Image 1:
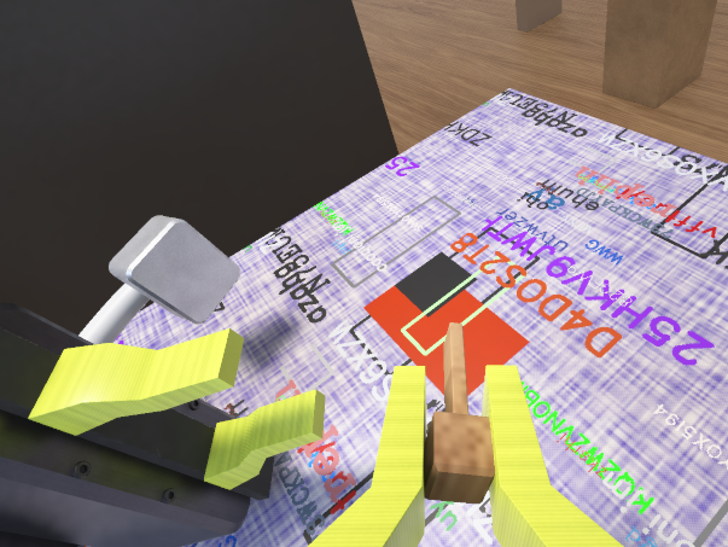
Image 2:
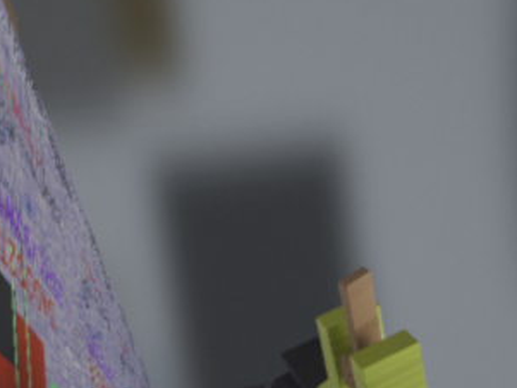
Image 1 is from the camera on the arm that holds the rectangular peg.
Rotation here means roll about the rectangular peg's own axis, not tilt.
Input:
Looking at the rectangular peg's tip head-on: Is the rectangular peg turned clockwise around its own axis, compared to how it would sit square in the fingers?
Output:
no

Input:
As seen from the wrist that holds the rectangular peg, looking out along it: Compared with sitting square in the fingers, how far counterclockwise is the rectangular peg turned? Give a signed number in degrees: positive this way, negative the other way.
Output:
-11
